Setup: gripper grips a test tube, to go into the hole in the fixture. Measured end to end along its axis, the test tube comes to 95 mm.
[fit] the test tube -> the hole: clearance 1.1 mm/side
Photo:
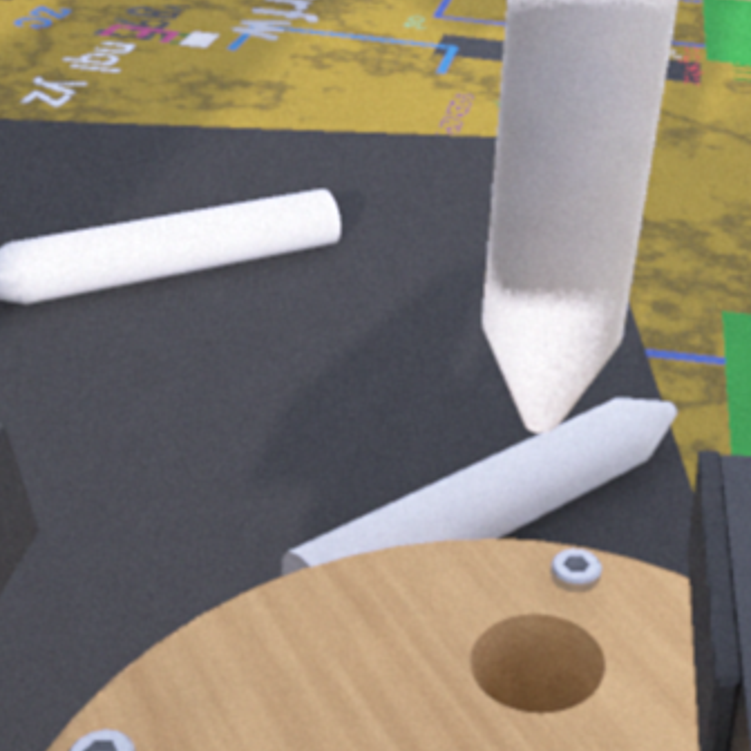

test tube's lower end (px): [541, 422]
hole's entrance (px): [538, 661]
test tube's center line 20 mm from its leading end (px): [559, 272]
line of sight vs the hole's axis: 44°
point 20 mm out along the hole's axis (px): [549, 538]
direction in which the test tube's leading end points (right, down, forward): [-0.13, 0.78, 0.61]
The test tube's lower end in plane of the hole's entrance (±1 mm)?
no
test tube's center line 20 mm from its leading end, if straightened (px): [553, 264]
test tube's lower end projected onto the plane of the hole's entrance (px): [524, 632]
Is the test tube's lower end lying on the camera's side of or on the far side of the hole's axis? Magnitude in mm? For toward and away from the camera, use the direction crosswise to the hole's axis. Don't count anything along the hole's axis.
4.8 mm to the far side
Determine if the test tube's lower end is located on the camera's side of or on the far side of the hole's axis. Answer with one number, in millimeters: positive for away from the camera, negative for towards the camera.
4.8
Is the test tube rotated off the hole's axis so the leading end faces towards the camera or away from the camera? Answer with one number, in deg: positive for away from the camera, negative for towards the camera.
4
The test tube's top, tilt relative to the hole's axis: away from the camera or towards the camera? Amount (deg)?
4° towards
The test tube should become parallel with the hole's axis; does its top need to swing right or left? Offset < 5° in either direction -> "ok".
ok
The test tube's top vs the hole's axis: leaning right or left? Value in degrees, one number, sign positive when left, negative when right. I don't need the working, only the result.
-2
